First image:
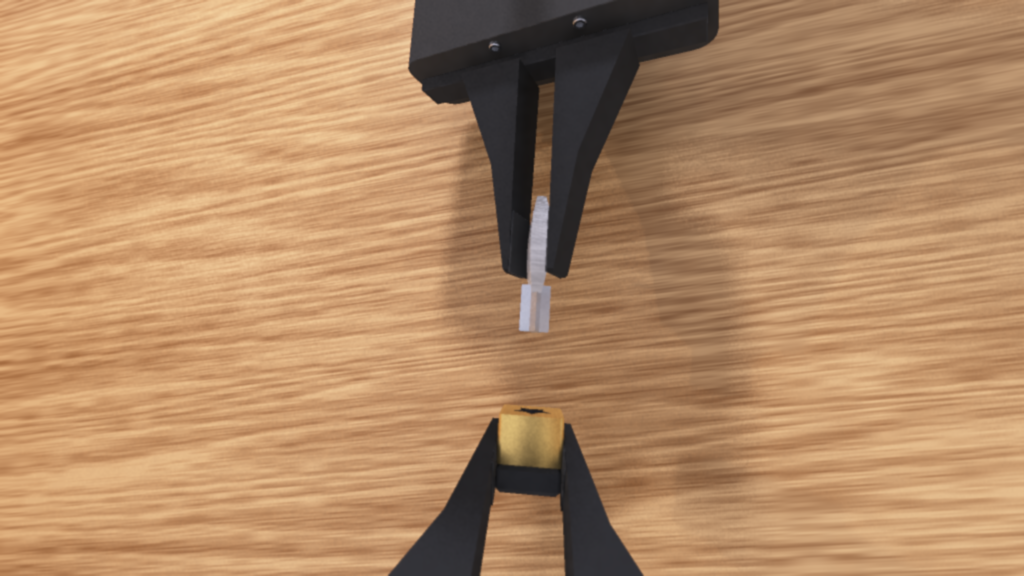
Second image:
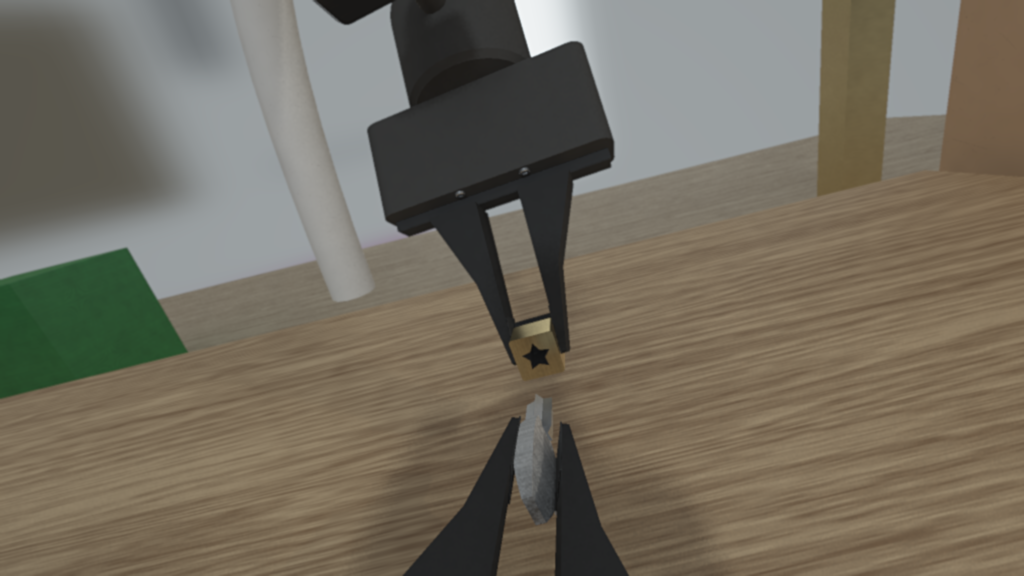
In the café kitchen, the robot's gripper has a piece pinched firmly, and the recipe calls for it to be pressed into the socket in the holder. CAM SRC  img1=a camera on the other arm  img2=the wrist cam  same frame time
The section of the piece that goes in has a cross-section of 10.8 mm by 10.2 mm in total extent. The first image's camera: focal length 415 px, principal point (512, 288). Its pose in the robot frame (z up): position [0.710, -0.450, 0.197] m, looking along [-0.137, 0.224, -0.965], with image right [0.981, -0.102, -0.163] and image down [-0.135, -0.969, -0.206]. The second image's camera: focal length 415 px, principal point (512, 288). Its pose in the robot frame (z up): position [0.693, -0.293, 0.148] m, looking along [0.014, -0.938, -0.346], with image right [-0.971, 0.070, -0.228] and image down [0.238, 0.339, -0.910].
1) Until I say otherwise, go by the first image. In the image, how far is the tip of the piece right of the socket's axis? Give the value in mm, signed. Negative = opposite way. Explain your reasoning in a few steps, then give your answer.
Tip at (533, 331), socket at (531, 410)
Gap along the axis ≈ 27.0 mm
Pushed straight in, it lands at (529, 407)
Its miss has a component of 2.9 px left
Scale that way ≈ 2.86 px/mm
Offset = 2.9 / 2.86 = 1.0 mm
Answer: -1.0

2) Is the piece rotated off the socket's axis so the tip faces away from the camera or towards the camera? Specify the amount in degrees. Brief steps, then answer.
If it were straight, the piece would be seen about 92° from end-on
It's seen about 94° from end-on
Its tail end leans 94 - 92 = 2° away from the camera, so its tip points towards the camera
Answer: towards, 2 deg

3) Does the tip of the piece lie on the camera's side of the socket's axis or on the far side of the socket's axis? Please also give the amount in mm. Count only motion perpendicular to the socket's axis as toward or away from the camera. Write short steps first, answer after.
The first image: tip at (533, 331), socket at (531, 410)
The second image: tip at (541, 404), socket at (536, 356)
Let g be the gap along the axis, d the offset away from the first image's camera, and s the offset to the right in the first image
s ≈ -1.0 mm
In the first image it looks 27.9 mm out along the axis: 0.99 g + 0.15 d = 27.9
In the second image it looks 18.5 mm out along the axis: 0.47 g + 0.8 d + 0.38 s = 18.5
Solving: g = 27.0 mm, d = 7.7 mm
Answer: far side, 7.7 mm

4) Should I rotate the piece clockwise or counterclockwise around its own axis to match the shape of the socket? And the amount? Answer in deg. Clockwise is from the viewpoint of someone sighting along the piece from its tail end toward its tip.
clockwise, 5 deg

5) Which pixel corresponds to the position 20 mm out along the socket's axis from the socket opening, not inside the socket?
(535, 351)

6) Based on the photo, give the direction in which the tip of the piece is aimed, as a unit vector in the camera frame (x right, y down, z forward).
[-0.06, 0.98, -0.16]

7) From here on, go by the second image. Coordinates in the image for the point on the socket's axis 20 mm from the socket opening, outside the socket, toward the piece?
(533, 379)

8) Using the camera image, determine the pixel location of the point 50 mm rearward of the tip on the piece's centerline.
(534, 509)

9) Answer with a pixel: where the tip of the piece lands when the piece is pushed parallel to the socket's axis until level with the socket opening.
(544, 370)

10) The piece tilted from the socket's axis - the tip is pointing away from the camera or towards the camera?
towards

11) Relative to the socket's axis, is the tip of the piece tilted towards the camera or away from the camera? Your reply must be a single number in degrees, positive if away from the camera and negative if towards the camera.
-2
